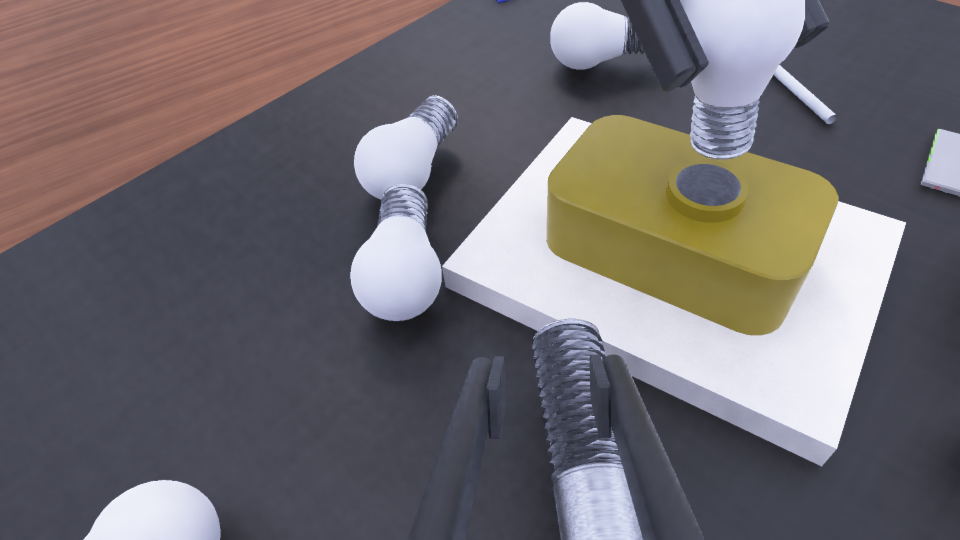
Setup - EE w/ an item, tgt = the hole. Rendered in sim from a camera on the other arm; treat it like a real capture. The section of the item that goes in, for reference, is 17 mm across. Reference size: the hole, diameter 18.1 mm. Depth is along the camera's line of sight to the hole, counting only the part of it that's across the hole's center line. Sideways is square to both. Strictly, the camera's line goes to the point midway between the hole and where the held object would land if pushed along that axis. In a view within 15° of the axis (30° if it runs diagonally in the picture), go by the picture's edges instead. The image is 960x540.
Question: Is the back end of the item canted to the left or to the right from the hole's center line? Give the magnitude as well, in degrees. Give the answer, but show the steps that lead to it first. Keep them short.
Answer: Lower end at [720, 143]
30 mm back along its center line: [734, 42]
If it were straight, that would be at [748, 45]
The difference has a component of 14.3 px to the left
At about 4.26 px/mm, that's 14.3 / 4.26 = 3.4 mm
Its back end leans asin(3.4 / 30) = 7° that way, so its lower end points to the right
=> left, 7 degrees
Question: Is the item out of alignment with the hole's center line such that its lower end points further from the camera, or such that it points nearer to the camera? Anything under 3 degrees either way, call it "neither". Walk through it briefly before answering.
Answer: If it were straight, the item would be seen about 53° from end-on
It's seen about 55° from end-on
Its back end leans 55 - 53 = 2° further from the camera, so its lower end points nearer to the camera
=> neither
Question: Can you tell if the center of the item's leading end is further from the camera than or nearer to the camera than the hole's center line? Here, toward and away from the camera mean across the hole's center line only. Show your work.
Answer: Lower end at [720, 143], hole at [708, 184]
Gap along the axis ≈ 11.1 mm
Pushed straight in, it lands at [712, 173]
Its miss has a component of 11.8 px further from the camera
Scale that way ≈ 2.24 px/mm
Offset = 11.8 / 2.24 = 5.3 mm
=> further
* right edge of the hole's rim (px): [740, 191]
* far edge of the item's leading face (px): [724, 127]
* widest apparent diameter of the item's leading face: 58 px
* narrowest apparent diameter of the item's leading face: 32 px
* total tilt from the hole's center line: 7 degrees
